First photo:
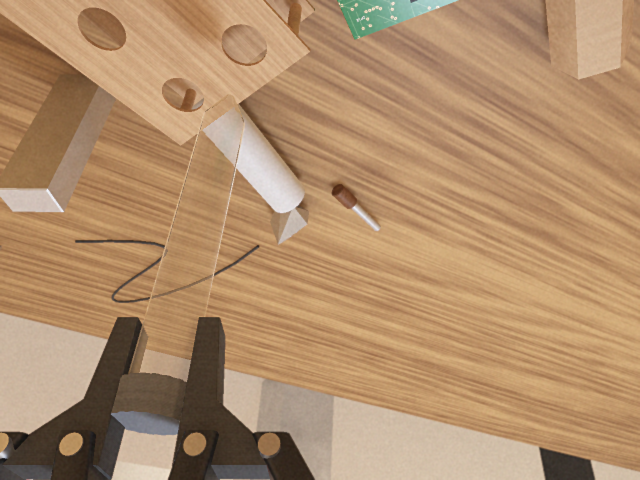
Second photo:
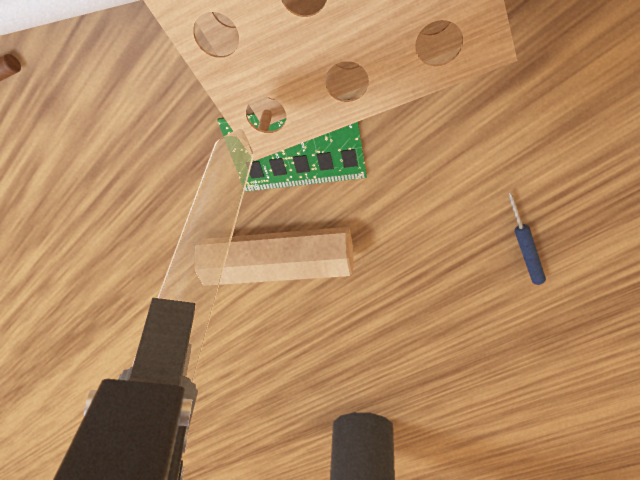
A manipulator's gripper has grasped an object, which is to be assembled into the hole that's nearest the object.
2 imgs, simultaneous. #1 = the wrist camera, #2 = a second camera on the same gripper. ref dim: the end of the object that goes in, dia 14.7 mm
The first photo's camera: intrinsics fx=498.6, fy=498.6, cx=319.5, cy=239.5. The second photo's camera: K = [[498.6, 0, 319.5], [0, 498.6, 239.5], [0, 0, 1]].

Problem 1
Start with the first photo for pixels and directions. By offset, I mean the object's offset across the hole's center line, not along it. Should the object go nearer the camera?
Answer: Yes
